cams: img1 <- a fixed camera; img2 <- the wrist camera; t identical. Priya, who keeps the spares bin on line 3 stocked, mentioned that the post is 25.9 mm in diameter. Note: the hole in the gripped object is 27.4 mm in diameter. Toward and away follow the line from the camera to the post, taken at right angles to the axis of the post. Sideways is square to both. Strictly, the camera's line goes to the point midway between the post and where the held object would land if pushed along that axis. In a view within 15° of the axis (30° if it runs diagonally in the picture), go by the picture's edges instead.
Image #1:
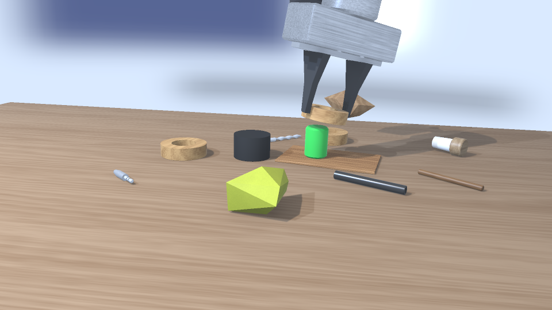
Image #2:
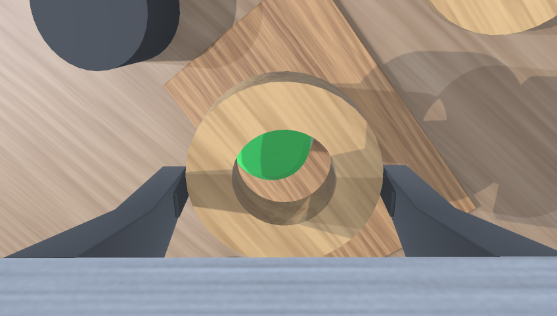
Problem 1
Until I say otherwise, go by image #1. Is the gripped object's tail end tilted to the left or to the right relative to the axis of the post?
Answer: Right
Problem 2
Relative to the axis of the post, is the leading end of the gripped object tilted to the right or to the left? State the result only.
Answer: Left
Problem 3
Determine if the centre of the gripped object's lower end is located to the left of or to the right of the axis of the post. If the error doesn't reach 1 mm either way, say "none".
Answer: Right
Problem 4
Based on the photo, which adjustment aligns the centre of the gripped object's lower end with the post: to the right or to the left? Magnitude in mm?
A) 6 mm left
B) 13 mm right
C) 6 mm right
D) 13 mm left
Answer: A
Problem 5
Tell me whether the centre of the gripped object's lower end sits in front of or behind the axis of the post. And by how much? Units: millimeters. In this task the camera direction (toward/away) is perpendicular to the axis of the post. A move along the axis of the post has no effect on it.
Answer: Behind, 2 mm
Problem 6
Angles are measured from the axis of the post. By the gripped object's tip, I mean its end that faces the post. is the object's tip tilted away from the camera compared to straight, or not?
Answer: no
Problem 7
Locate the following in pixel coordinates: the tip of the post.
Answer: (317, 126)
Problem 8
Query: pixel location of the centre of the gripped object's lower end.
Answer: (323, 119)
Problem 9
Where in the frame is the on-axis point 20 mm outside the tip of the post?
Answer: (318, 109)
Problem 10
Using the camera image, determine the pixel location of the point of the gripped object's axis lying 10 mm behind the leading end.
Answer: (325, 111)
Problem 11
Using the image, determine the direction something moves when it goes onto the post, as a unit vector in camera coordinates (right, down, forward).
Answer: [-0.03, 0.96, 0.27]
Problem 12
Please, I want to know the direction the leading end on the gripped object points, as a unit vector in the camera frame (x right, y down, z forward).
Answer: [-0.20, 0.96, 0.22]
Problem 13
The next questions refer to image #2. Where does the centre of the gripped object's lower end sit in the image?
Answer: (284, 160)
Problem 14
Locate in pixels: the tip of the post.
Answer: (267, 143)
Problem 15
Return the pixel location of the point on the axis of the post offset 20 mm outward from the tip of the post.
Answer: (252, 165)
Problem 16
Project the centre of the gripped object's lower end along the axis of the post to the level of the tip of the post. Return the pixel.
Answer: (288, 151)
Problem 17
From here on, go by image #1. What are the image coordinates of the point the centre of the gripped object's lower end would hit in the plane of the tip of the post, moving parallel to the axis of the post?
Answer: (323, 126)
